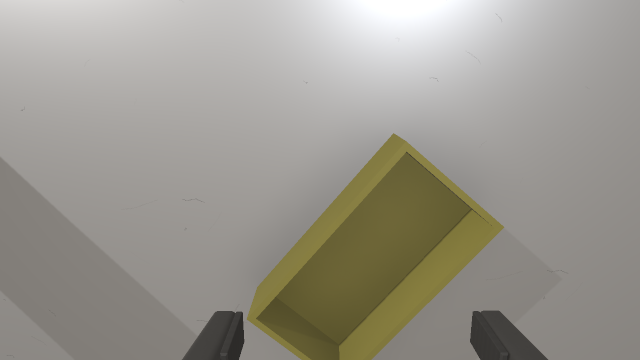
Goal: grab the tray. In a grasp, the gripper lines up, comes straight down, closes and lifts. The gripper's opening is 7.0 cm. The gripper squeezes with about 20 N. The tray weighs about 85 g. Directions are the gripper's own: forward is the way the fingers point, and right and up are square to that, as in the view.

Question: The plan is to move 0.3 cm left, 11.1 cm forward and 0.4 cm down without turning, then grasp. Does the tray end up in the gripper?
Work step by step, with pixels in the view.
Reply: Open fingertips: (275, 221) and (395, 220)
Their height above the table: 3.4 cm
Way in: clear.
The fingers overlap it by 0.6 cm from their tips.
Width at the pads: 1.3 cm
Once gripped, the pads press on it head-on.
Weight: about 85 g
Center of mass: (366, 256), 3.7 cm horizontally from the middle of where it's gripped
The pads can hold that.
Answer: Yes

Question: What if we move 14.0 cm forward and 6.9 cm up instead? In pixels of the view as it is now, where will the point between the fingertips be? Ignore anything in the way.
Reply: (339, 92)

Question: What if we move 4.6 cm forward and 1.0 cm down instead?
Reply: (347, 284)
